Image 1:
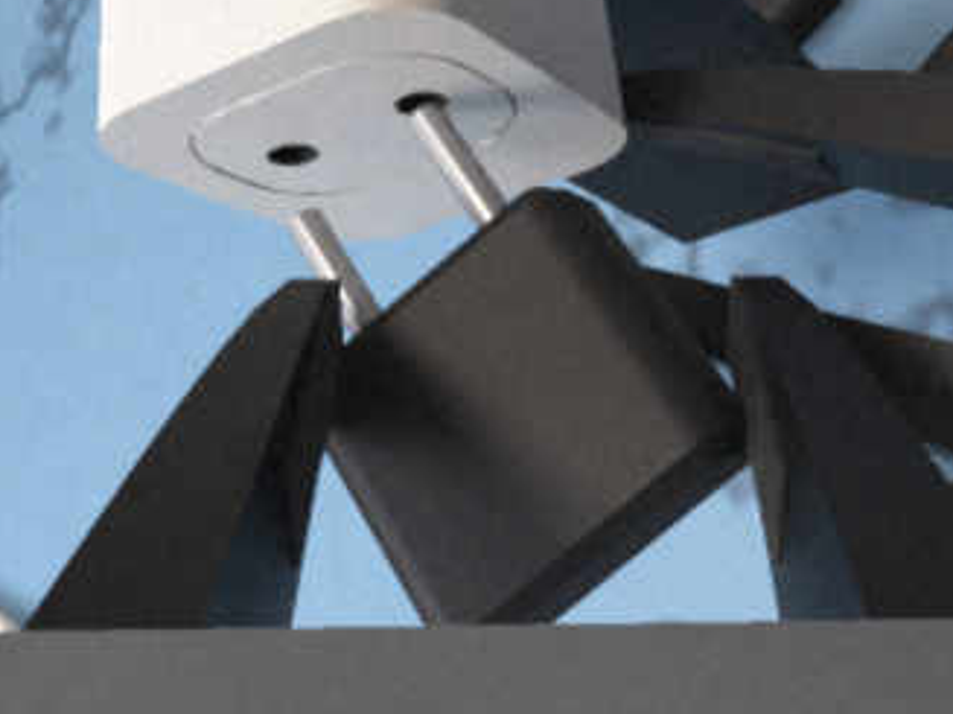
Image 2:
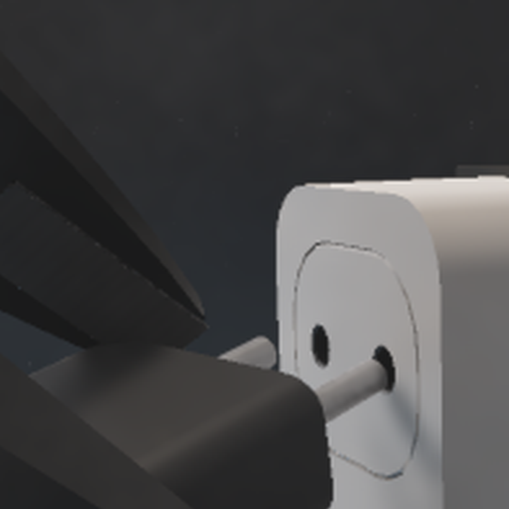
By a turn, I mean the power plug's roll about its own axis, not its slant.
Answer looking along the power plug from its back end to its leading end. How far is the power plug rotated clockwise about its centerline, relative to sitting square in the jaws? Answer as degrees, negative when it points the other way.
-27.3

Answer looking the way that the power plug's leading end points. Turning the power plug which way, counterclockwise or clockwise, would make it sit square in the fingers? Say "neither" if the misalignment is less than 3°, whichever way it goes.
clockwise
